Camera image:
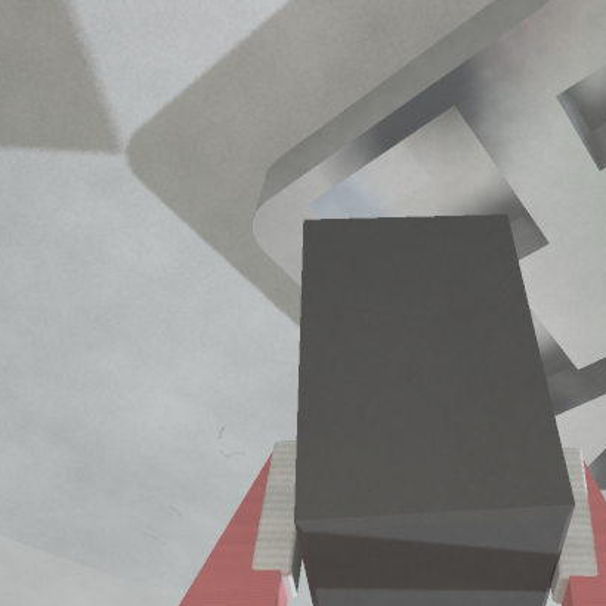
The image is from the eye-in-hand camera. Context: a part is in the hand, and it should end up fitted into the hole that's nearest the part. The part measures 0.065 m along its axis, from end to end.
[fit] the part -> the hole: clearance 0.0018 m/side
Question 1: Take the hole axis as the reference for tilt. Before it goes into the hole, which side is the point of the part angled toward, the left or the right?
It's angled toward the left.

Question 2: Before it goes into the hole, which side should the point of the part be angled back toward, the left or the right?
It should be angled back toward the right.

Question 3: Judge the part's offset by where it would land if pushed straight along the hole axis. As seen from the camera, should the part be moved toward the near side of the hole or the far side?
far

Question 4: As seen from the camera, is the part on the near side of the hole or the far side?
near

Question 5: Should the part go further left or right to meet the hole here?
right
